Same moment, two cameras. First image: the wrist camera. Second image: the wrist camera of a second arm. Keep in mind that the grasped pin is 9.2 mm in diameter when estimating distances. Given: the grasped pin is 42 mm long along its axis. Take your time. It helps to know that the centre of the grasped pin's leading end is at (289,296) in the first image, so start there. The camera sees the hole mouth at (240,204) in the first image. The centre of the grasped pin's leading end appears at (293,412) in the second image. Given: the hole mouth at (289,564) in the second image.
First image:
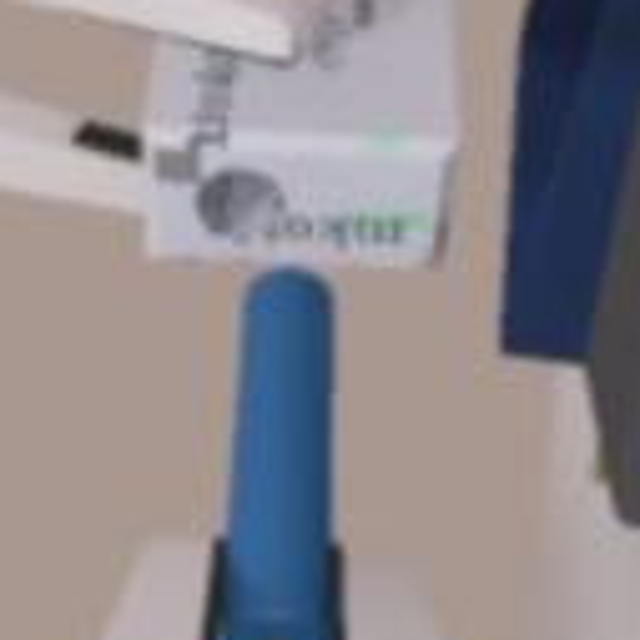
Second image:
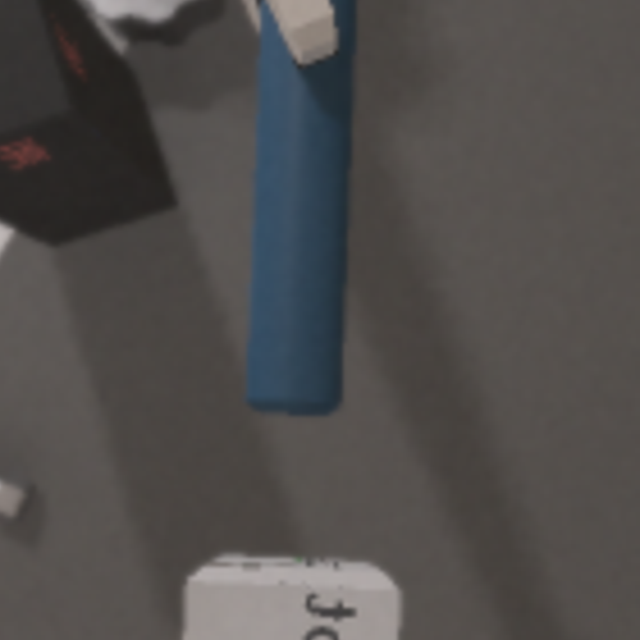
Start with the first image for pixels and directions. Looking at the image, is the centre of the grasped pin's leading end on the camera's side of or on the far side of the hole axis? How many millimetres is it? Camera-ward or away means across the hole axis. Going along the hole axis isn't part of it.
1 mm to the camera's side
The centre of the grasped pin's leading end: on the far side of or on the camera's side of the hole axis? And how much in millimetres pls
1 mm to the camera's side
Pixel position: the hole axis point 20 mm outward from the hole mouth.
(229,336)
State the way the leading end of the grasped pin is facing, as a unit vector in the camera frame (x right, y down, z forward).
[0.04, -0.69, 0.72]
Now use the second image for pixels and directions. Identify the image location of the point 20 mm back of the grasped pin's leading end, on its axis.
(301,202)
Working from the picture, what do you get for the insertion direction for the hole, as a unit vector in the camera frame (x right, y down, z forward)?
[-0.05, 1.00, -0.01]
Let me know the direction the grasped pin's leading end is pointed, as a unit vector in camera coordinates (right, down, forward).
[-0.04, 1.00, -0.01]
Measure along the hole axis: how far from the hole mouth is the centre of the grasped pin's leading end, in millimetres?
14 mm
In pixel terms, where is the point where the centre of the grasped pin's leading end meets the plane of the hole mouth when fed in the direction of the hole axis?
(286,562)
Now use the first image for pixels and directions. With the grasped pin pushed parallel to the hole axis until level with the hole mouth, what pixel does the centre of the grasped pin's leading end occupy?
(293,203)
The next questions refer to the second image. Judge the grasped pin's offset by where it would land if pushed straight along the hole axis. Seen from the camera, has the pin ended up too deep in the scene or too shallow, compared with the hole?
Too deep
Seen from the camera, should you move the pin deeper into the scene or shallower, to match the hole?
Shallower
